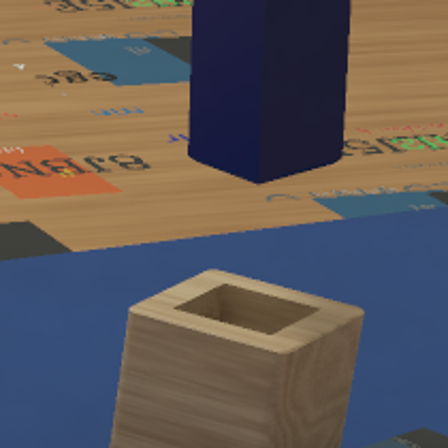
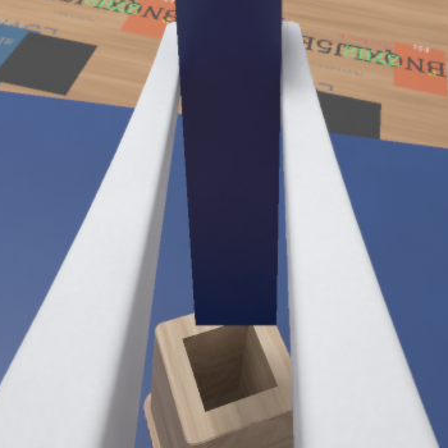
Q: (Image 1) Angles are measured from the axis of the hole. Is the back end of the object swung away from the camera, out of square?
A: No
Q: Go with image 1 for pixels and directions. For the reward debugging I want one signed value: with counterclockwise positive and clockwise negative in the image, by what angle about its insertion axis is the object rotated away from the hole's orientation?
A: -22°
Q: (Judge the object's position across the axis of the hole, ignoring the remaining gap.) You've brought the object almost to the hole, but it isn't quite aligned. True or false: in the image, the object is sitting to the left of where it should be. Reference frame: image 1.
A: True
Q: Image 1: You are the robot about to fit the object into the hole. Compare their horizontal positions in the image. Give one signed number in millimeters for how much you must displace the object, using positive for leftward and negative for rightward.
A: -1 mm
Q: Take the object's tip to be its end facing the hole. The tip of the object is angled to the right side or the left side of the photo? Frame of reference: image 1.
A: It is angled to the right side.
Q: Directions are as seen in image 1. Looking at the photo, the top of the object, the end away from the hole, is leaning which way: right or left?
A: left
